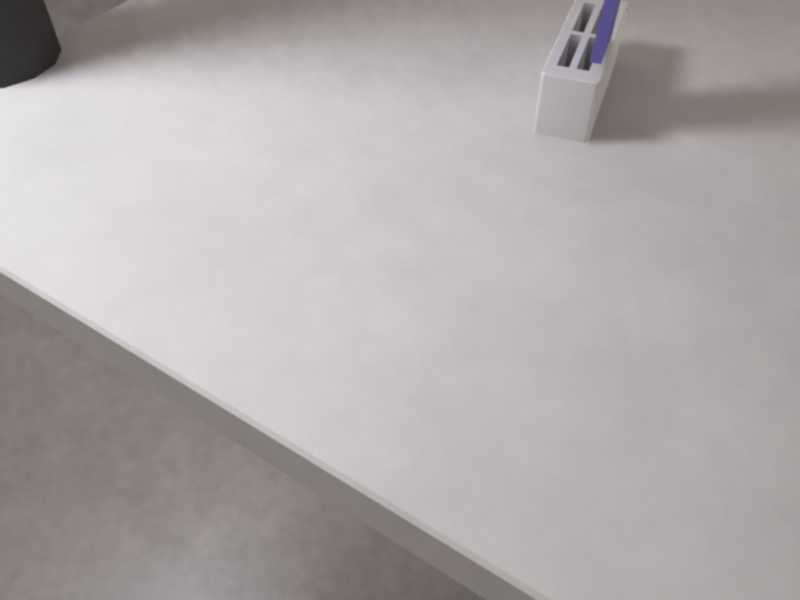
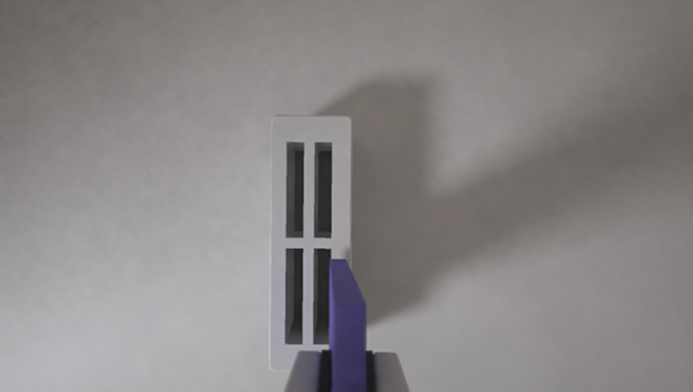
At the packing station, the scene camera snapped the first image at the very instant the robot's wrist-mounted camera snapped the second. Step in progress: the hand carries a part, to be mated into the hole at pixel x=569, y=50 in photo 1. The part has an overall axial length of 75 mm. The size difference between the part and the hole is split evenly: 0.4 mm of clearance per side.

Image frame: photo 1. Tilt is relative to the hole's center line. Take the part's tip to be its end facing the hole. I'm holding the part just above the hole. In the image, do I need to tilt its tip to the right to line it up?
Yes
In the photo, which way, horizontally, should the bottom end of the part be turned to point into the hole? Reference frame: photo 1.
Right
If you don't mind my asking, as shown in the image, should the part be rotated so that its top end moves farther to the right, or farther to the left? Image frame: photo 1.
Its top end should move 2° farther to the left.
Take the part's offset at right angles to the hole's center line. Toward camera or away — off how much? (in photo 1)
4.6 mm toward the camera.
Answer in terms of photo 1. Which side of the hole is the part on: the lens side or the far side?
the lens side
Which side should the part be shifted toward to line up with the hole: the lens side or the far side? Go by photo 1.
the far side
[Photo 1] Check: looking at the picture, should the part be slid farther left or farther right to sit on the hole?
Farther left
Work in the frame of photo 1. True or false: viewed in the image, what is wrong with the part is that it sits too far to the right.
True
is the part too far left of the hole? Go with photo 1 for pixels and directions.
no
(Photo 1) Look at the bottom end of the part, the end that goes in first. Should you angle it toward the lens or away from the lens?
away
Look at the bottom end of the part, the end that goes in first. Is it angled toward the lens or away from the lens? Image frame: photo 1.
toward
